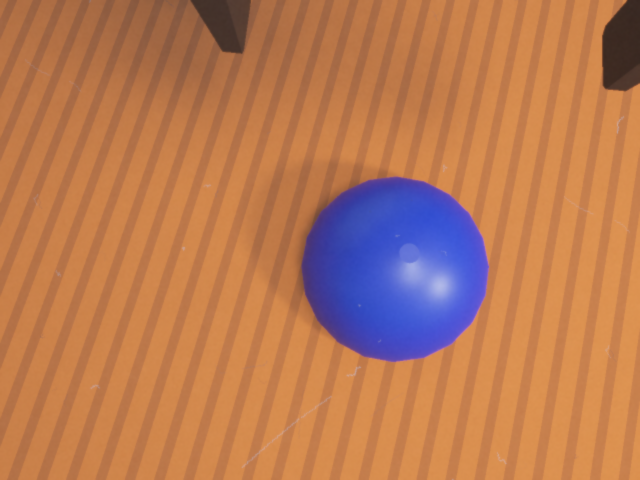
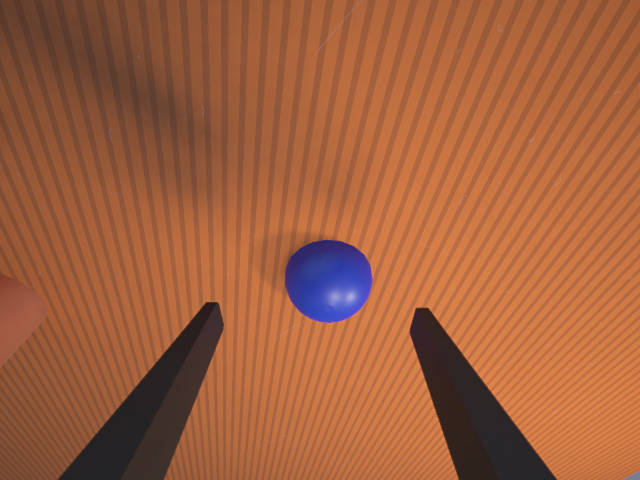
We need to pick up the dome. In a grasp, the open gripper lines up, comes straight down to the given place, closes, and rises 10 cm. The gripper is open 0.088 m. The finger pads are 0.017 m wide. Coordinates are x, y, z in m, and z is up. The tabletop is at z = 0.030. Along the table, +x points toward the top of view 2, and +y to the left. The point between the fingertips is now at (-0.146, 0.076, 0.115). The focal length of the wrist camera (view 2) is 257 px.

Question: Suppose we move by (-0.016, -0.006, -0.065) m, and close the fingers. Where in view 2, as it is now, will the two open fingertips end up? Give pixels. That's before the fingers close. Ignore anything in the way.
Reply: (265, 261) and (389, 264)

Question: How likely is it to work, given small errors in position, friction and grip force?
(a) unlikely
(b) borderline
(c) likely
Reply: a
